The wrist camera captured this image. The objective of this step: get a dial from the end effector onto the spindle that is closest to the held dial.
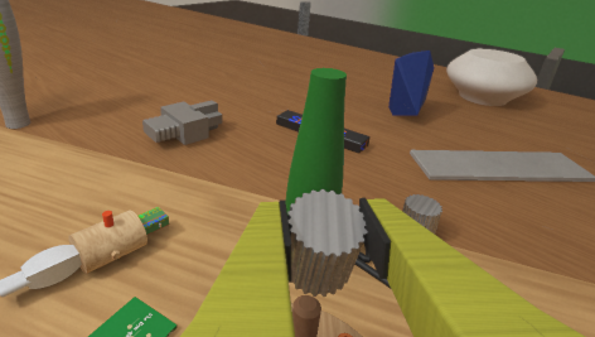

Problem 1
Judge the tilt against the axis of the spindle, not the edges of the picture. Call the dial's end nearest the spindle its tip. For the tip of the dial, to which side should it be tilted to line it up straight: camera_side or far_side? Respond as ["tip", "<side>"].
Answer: ["tip", "camera_side"]
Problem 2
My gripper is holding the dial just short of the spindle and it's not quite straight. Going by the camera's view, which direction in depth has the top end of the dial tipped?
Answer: Toward the camera
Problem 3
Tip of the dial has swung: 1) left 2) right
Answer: 1
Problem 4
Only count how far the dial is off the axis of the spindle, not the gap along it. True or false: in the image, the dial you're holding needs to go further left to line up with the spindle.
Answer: True
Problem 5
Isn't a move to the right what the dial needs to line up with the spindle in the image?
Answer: No
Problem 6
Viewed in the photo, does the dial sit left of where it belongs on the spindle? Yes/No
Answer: No
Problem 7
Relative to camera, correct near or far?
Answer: Far
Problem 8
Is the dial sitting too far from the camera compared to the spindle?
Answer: No
